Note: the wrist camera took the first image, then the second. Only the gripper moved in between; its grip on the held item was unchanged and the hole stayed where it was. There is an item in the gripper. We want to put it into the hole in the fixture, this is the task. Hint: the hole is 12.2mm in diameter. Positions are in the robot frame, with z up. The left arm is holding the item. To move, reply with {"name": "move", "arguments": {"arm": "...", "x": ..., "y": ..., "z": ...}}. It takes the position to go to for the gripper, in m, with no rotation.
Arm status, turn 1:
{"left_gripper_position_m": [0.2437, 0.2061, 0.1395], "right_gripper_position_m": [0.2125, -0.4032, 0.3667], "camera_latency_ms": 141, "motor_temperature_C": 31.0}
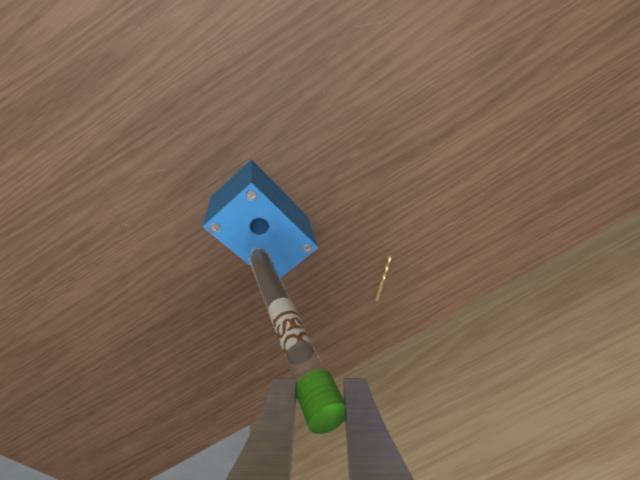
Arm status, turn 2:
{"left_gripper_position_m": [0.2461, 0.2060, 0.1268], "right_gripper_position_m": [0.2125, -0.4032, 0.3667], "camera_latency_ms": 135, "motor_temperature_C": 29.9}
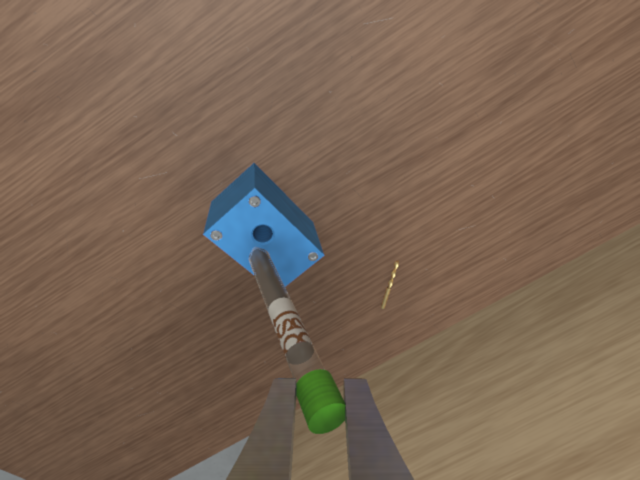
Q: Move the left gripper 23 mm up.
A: {"name": "move", "arguments": {"arm": "left", "x": 0.2461, "y": 0.2060, "z": 0.1498}}
